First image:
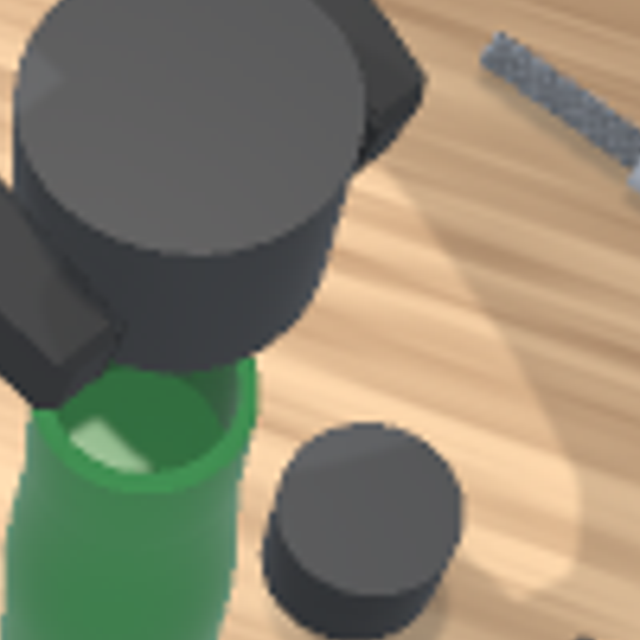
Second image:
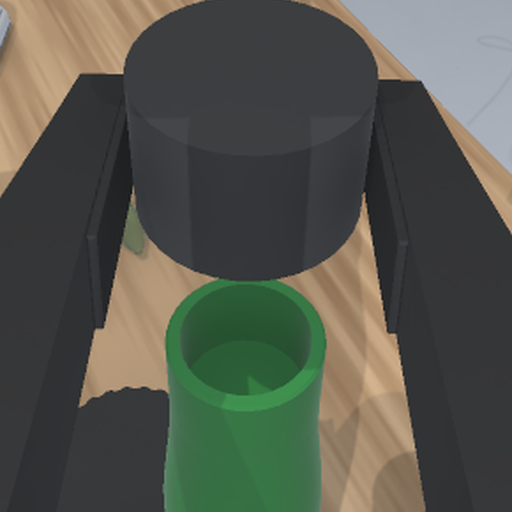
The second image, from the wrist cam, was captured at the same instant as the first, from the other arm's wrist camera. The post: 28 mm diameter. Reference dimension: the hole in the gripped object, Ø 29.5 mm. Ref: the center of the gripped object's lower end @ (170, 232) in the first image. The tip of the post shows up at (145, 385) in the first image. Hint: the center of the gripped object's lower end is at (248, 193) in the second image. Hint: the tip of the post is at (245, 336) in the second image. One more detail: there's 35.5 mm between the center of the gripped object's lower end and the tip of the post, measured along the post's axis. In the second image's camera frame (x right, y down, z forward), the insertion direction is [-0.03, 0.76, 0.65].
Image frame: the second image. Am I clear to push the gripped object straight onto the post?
Yes. It's lined up and straight, so push it straight on.
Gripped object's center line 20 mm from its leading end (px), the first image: (186, 123)
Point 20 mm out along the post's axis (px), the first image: (157, 303)
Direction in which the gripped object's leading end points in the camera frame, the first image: [-0.01, 0.33, 0.94]
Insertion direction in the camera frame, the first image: [-0.01, 0.33, 0.94]
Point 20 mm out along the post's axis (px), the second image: (247, 262)
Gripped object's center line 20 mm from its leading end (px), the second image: (250, 89)
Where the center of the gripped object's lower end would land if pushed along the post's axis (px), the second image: (245, 335)
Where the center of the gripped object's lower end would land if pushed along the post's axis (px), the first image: (146, 387)

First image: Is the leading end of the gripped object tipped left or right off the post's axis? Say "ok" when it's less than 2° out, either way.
ok

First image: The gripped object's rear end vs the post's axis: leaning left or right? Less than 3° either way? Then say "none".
none
